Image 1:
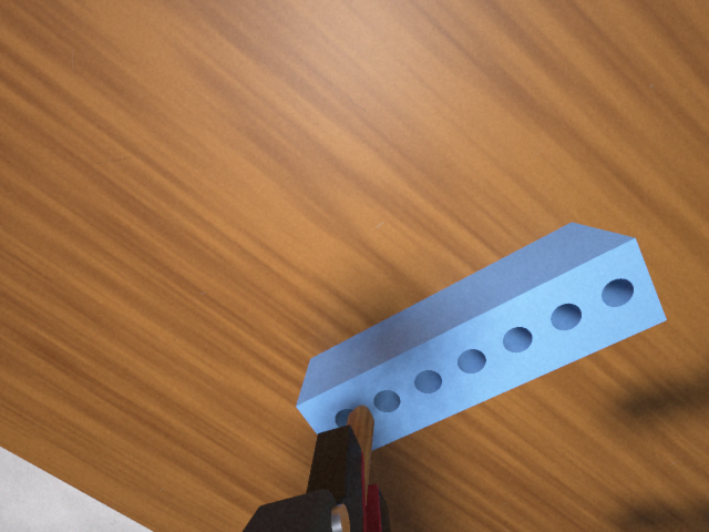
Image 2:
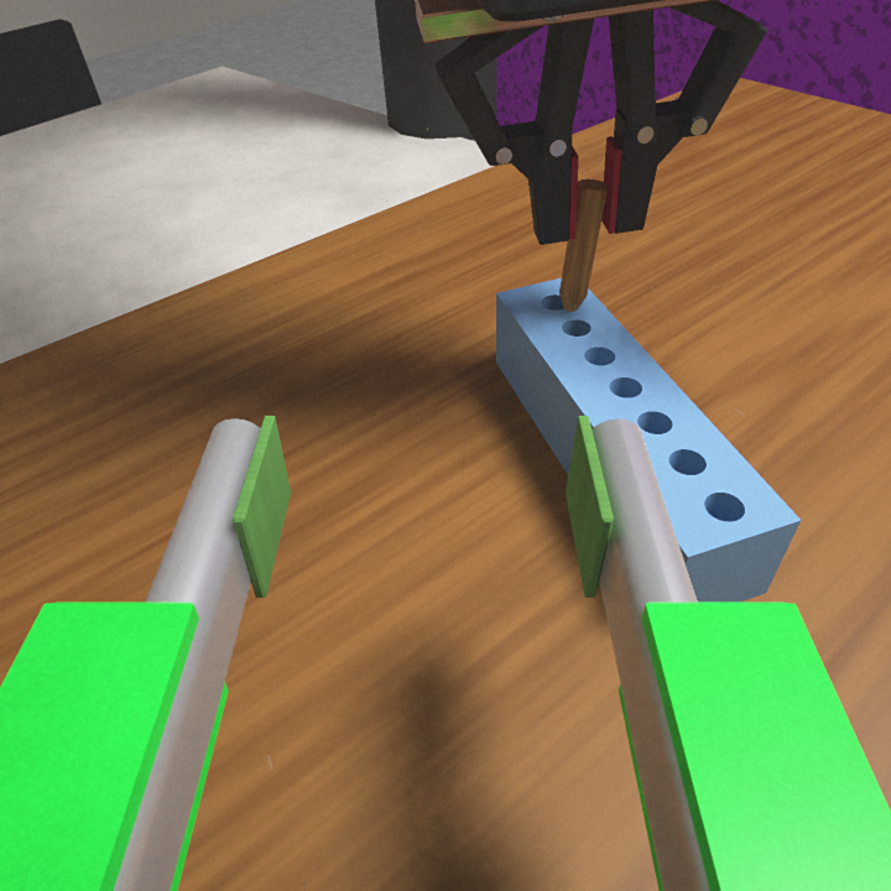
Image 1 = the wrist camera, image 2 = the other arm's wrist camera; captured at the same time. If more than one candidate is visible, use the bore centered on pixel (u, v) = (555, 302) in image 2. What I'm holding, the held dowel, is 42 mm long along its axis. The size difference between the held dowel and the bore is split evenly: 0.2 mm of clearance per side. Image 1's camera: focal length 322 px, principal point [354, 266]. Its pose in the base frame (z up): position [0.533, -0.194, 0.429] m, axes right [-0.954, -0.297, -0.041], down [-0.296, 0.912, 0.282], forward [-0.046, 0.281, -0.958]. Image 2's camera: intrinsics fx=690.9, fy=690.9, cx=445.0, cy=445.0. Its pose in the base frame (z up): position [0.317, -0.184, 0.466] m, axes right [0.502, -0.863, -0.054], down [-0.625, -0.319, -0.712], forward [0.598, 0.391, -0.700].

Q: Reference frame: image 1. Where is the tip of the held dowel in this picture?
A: [362, 410]
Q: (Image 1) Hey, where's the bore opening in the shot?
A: [347, 419]
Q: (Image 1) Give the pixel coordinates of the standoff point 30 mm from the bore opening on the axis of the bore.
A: [341, 497]
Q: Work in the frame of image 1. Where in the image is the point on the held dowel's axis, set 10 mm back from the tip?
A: [359, 430]
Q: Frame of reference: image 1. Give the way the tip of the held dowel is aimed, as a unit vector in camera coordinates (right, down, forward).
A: [0.13, -0.21, 0.97]
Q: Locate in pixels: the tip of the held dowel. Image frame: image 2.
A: [570, 308]
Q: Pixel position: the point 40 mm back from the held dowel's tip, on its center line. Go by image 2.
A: [591, 191]
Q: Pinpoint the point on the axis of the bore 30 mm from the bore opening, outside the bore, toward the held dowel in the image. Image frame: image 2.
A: [560, 222]
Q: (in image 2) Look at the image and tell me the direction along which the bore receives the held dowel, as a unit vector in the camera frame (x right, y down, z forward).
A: [0.05, 0.71, 0.70]
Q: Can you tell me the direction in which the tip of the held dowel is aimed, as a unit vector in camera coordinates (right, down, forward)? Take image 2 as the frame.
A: [-0.04, 0.76, 0.65]
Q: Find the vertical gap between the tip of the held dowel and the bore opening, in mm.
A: 1.7 mm
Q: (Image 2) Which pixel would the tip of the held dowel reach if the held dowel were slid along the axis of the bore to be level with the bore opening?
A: [570, 312]
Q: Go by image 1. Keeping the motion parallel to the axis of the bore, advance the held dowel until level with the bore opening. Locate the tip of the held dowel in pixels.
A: [362, 407]
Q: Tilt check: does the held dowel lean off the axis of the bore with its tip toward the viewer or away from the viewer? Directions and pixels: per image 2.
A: toward
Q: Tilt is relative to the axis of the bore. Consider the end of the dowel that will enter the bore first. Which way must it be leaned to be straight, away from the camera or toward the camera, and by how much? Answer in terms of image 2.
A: Away from the camera, 5°
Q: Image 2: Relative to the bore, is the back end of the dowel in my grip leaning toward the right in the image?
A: Yes
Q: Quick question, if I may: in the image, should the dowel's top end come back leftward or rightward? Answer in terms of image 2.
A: It should come back 5° leftward.
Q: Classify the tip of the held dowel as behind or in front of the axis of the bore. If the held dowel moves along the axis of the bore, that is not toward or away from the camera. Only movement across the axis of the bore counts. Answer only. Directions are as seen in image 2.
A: in front
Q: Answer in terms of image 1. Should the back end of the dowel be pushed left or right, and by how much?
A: Right, 5°
